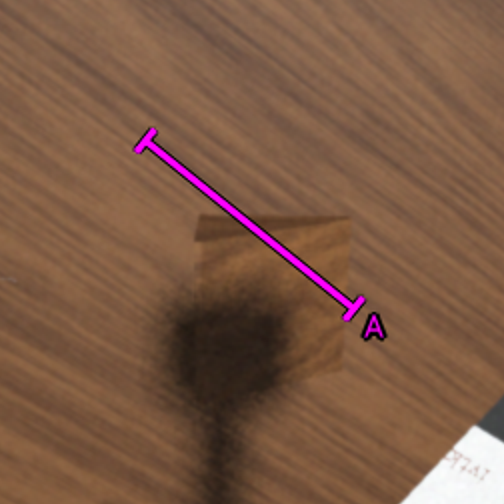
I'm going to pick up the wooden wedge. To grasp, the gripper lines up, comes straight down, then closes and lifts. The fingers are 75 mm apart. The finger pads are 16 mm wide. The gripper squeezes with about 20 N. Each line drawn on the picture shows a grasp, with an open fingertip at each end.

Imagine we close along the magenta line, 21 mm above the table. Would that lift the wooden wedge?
No
